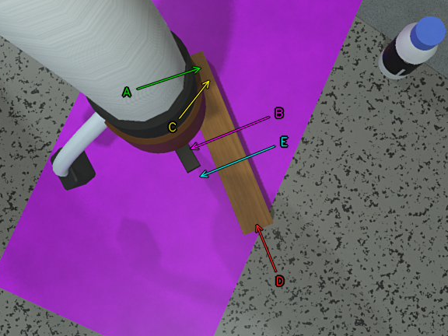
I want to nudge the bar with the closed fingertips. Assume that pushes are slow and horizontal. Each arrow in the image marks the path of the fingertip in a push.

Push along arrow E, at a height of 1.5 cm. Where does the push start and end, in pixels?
From (274, 146) to (200, 176)

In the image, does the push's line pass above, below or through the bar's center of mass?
Below it

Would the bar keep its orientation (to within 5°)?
No
